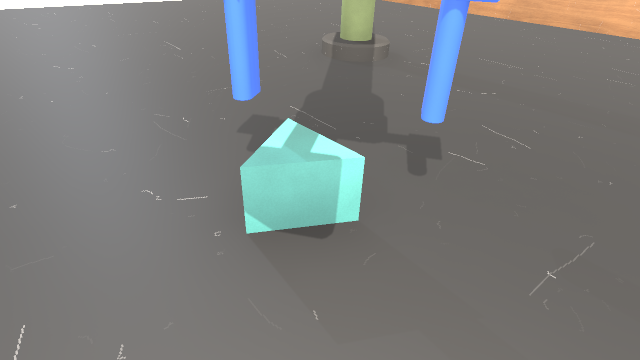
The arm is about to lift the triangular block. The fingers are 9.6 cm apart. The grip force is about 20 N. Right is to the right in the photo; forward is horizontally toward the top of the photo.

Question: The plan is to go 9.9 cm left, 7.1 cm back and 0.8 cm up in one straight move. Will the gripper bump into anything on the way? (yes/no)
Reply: no
